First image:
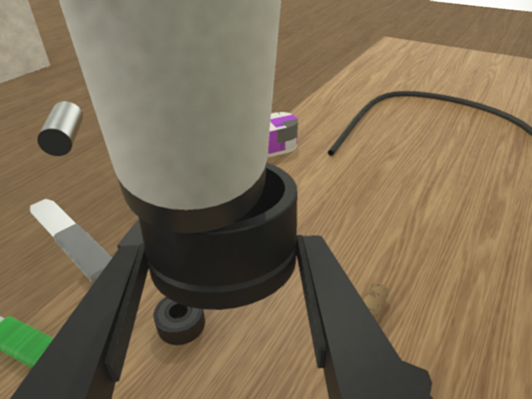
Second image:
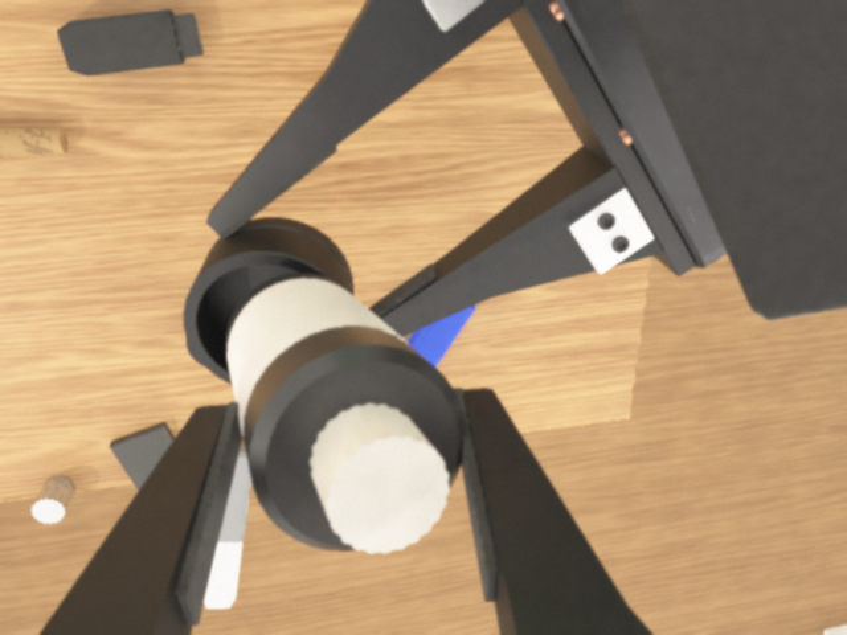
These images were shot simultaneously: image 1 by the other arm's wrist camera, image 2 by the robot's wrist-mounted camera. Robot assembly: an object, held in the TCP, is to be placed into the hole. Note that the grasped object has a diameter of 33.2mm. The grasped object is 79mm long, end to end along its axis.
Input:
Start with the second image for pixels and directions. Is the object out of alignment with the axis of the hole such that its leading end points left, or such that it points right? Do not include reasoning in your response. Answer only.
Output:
left
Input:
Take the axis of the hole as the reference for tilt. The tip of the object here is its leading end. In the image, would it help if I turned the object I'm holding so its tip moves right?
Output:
Yes
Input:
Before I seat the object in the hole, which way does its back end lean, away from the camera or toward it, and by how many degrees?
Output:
Toward the camera, by 19 degrees.
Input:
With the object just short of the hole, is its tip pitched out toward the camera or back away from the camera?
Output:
Back away from the camera
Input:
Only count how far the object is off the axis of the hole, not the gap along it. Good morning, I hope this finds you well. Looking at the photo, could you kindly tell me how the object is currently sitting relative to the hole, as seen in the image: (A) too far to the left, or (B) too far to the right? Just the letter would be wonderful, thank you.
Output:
B
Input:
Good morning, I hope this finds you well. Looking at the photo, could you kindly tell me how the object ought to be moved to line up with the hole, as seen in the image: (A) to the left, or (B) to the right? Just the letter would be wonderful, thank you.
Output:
A
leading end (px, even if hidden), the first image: (195, 180)
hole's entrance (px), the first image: (217, 188)
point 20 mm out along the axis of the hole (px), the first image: (210, 112)
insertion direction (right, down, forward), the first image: [0.02, 0.87, 0.49]
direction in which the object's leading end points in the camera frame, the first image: [-0.06, 0.63, 0.77]
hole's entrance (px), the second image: (268, 328)
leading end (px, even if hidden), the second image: (297, 339)
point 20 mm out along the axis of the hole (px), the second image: (256, 374)
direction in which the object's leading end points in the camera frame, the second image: [-0.33, -0.23, 0.92]
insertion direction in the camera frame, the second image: [-0.07, -0.50, 0.86]
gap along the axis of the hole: 5.6 mm
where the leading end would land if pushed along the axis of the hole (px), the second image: (299, 327)
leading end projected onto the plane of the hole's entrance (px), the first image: (197, 200)
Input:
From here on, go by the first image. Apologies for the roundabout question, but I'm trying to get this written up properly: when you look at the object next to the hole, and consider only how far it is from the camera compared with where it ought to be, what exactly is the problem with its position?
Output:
It's too close to the camera
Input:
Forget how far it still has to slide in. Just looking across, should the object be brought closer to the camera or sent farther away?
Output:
farther away
